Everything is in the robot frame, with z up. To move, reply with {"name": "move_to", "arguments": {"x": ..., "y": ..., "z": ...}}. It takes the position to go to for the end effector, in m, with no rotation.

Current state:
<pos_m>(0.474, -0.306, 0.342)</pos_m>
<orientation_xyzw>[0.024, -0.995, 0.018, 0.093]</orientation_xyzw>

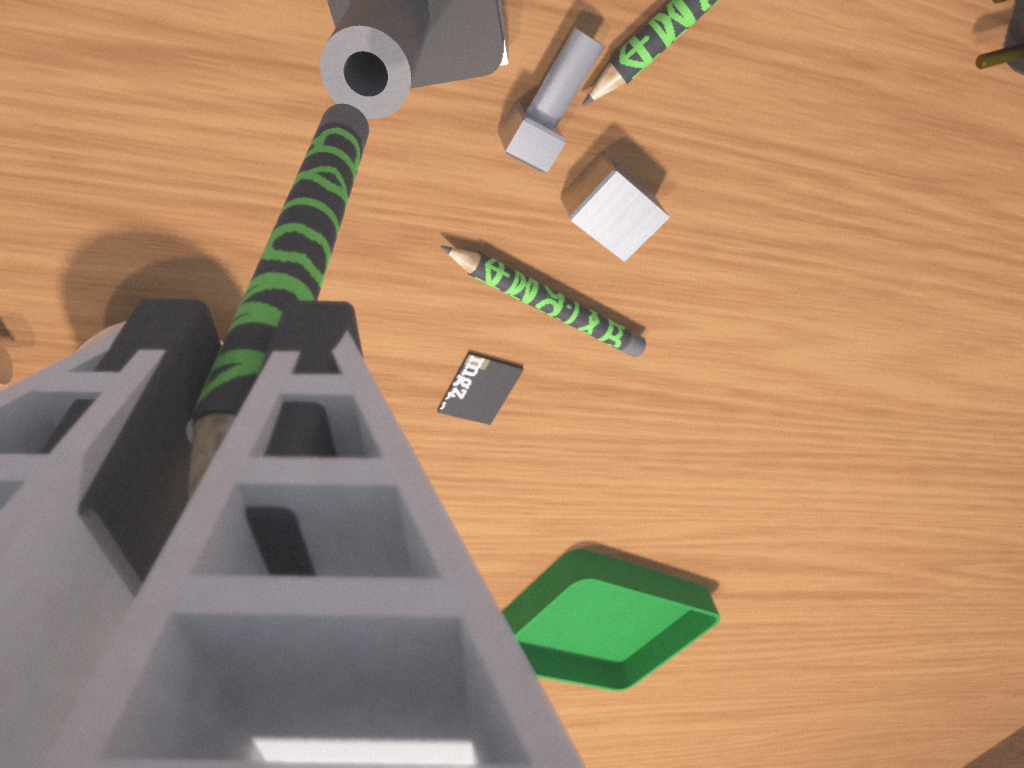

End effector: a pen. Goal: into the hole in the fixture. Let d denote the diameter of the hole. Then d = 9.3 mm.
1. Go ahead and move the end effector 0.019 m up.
{"name": "move_to", "arguments": {"x": 0.474, "y": -0.306, "z": 0.361}}
